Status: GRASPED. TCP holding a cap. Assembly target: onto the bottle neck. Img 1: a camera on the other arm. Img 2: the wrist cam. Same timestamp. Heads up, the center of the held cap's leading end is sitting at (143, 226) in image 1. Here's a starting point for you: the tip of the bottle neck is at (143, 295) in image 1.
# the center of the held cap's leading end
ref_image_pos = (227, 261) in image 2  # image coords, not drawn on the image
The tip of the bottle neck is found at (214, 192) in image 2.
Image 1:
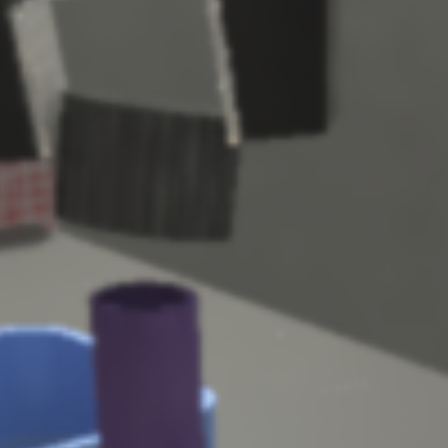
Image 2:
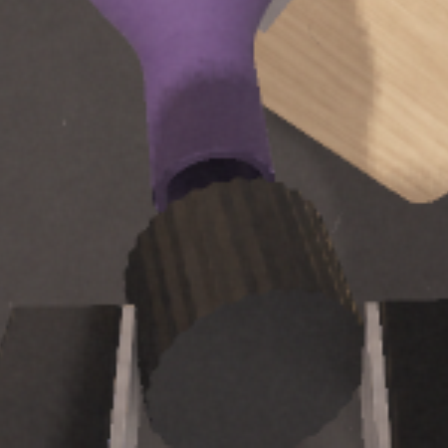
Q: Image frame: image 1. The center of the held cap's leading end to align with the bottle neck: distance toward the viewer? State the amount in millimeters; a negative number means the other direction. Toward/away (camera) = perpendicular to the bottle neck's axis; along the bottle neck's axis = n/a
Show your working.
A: Image 1: leading end at (143, 226), bottle neck at (143, 295)
Image 2: leading end at (227, 261), bottle neck at (214, 192)
Let g be the gap along the axis, d the offset away from image 1's camera, and s the offset to the right in image 1
s ≈ 0.4 mm
In image 1 it looks 7.7 mm out along the axis: 0.96 g + 0.29 d = 7.7
In image 2 it looks 6.4 mm out along the axis: 0.79 g - 0.6 d - 0.1 s = 6.4
Solving: g = 8.1 mm, d = -0.1 mm
So: -0.1
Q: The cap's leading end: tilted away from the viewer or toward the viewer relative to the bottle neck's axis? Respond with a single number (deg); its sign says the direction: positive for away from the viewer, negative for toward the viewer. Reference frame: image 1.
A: -8
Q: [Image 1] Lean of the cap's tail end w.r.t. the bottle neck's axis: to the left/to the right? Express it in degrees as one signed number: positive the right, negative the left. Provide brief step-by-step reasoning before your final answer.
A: Leading end at (143, 226)
10 mm back along its center line: (150, 134)
If it were straight, that would be at (137, 136)
The difference has a component of 12.5 px to the right
At about 9.11 px/mm, that's 12.5 / 9.11 = 1.4 mm
Its tail end leans asin(1.4 / 10) = 8° that way, so its leading end points to the left
So: 8
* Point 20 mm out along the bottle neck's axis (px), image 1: (133, 117)
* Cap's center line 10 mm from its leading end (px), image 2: (250, 346)
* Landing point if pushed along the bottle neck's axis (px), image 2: (218, 191)
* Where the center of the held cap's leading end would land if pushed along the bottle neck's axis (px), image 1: (146, 296)
